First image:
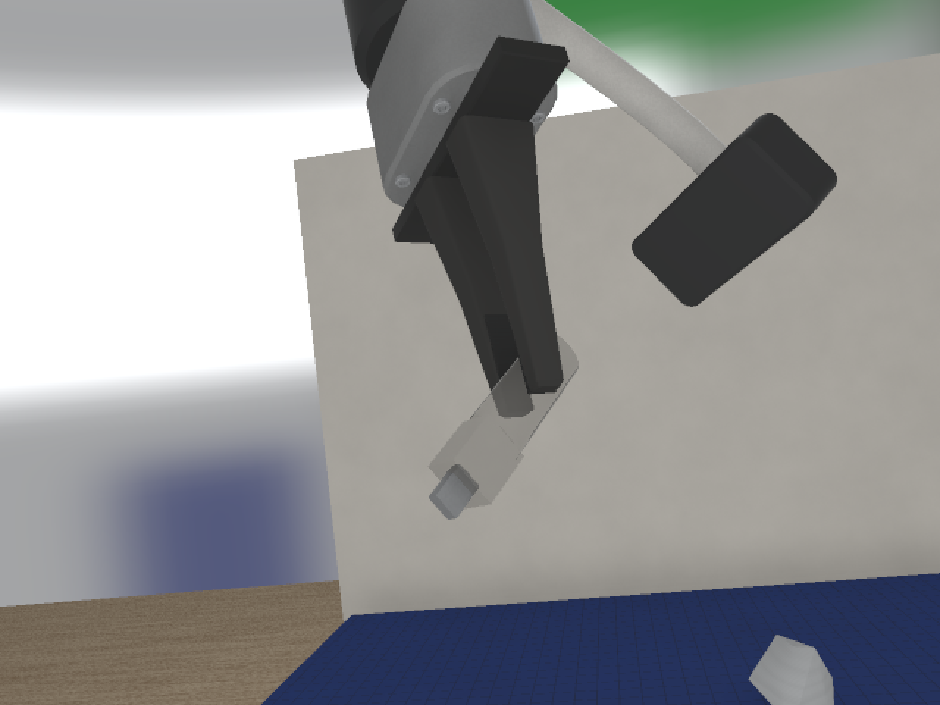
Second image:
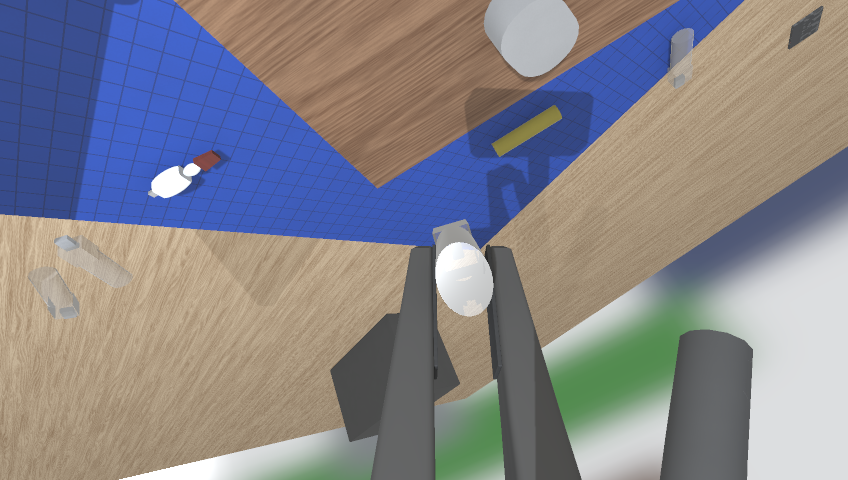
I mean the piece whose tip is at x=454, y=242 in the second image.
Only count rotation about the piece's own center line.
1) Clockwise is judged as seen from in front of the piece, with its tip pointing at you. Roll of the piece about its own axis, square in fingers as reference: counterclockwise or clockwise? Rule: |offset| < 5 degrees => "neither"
clockwise
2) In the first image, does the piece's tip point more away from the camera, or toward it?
toward
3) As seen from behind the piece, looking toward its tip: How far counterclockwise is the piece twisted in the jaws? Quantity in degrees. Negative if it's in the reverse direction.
17
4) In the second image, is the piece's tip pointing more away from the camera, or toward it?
away
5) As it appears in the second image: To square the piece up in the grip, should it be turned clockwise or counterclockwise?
clockwise
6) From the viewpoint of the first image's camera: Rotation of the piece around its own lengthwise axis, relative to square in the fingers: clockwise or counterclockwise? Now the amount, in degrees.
clockwise, 17 degrees
